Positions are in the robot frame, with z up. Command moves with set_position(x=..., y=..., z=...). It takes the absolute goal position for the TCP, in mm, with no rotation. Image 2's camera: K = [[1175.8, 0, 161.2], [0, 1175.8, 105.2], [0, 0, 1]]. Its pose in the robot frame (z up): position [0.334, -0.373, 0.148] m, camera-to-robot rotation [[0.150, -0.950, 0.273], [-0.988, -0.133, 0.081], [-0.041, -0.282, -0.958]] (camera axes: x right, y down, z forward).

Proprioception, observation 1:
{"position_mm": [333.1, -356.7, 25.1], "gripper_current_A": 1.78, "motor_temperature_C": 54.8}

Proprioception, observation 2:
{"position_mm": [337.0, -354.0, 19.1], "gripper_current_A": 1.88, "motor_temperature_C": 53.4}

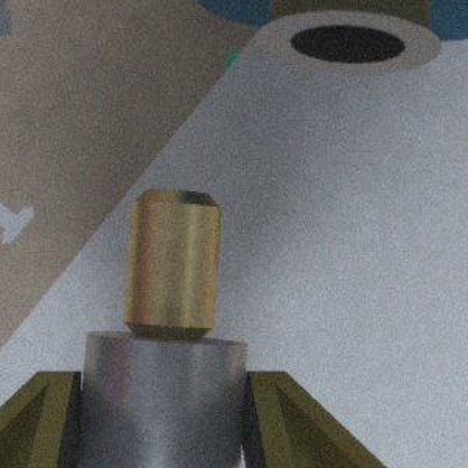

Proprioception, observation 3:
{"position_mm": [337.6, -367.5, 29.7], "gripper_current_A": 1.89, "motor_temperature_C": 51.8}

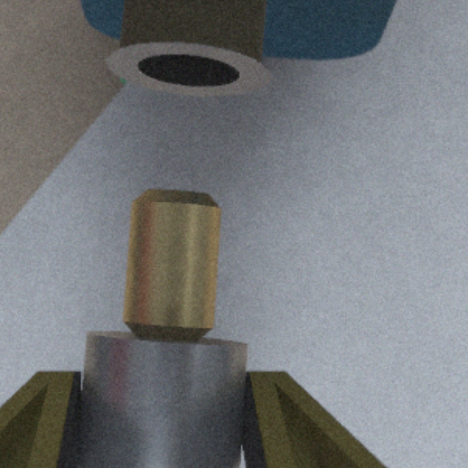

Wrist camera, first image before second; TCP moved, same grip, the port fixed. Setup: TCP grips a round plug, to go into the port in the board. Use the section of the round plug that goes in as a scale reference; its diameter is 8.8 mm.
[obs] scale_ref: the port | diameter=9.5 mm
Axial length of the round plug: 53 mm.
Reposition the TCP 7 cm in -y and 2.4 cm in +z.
set_position(x=337.6, y=-437.5, z=53.7)
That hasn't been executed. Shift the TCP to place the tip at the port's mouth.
set_position(x=347.3, y=-367.3, z=38.4)
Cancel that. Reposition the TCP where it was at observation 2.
set_position(x=337.0, y=-354.0, z=19.1)
